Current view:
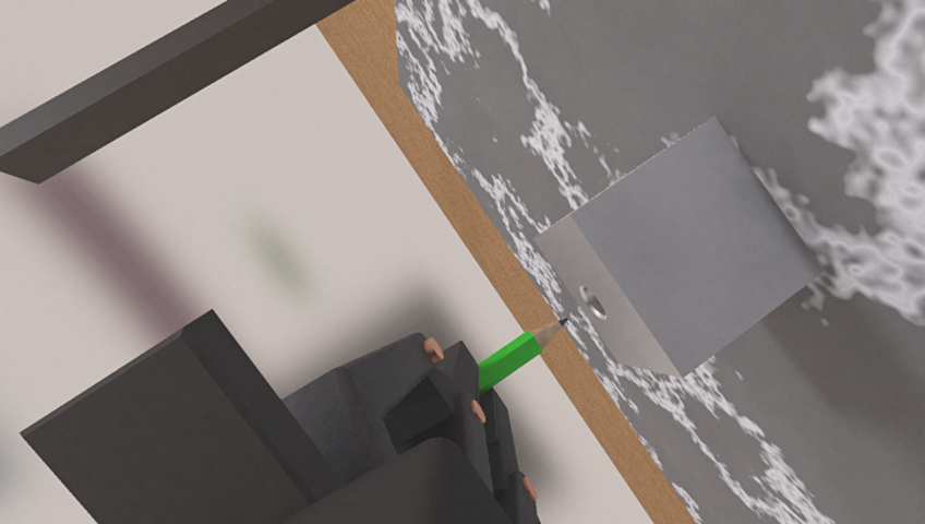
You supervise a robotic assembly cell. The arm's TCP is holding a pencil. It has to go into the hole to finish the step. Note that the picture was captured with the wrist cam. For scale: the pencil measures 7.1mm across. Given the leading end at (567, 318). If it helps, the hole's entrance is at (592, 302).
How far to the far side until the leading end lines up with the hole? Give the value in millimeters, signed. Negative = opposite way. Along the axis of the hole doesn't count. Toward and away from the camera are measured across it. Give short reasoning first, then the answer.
Leading end at (567, 318), hole at (592, 302)
Gap along the axis ≈ 9.6 mm
Pushed straight in, it lands at (595, 298)
Its miss has a component of 4.7 px to the near side
Scale that way ≈ 1.03 px/mm
Offset = 4.7 / 1.03 = 4.6 mm
Answer: 4.6
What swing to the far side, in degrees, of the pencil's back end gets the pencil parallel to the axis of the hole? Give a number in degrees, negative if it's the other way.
0
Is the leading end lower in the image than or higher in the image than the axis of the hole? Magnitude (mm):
Higher, 0.4 mm
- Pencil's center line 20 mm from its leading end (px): (507, 360)
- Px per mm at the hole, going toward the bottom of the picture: 3.6
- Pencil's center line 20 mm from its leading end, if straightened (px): (507, 361)
